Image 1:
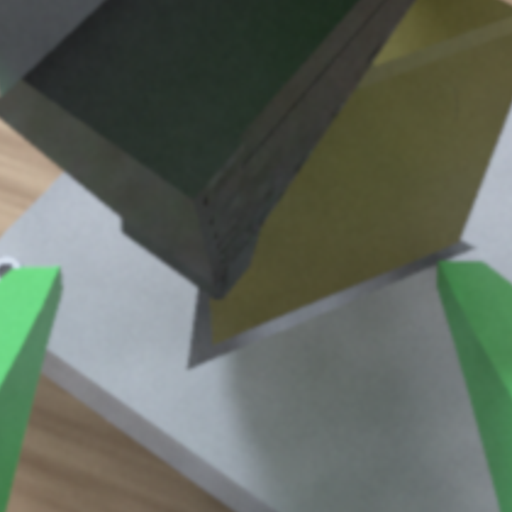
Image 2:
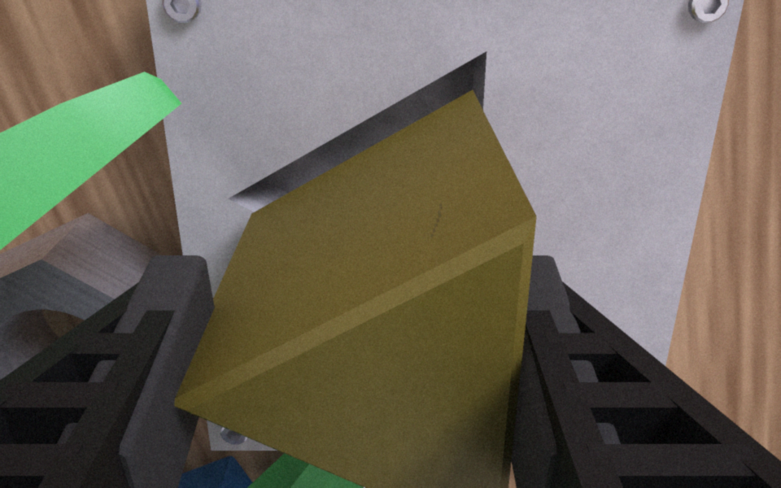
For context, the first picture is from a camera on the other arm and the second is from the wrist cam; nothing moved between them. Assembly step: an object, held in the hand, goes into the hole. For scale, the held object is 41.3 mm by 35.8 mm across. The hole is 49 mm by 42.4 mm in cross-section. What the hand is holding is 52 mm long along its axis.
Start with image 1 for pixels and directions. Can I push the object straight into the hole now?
Yes. It's lined up and straight, so push it straight in.
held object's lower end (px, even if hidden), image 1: x=304, y=232
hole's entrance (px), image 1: x=295, y=233
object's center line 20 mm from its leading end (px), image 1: x=312, y=159
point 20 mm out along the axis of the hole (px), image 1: x=302, y=161
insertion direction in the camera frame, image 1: [-0.02, 0.51, 0.86]
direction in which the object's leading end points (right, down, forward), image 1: [-0.02, 0.51, 0.86]
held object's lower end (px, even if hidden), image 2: x=394, y=210
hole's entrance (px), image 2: x=394, y=198
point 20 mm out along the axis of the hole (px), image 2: x=395, y=250
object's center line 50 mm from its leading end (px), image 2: x=400, y=400
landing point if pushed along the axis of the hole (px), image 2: x=394, y=207
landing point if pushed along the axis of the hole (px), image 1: x=303, y=238
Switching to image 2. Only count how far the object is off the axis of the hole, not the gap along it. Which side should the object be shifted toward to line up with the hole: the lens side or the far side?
the lens side
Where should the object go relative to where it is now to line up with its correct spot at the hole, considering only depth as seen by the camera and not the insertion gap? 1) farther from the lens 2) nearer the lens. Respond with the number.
2
